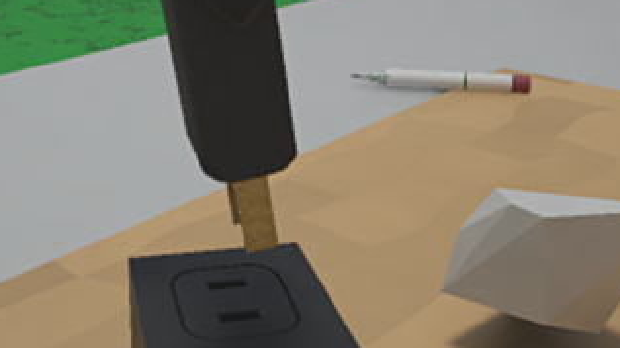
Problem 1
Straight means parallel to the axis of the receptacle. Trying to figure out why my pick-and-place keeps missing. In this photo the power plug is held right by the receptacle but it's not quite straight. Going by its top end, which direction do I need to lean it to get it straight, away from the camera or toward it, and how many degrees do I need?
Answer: Away from the camera, 2.9°
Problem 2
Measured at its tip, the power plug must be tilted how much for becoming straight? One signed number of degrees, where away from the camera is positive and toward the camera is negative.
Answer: -2.9°
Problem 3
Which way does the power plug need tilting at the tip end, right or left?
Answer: Left
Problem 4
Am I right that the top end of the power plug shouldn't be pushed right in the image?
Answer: No
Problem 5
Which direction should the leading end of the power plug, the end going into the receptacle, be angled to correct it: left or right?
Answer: left
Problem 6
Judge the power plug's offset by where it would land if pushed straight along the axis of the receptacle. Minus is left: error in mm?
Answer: 4.4 mm
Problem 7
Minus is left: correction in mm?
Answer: -4.4 mm
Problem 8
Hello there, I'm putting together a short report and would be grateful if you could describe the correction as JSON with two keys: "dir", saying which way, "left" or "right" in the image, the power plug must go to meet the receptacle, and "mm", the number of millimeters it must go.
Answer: {"dir": "left", "mm": 4.4}
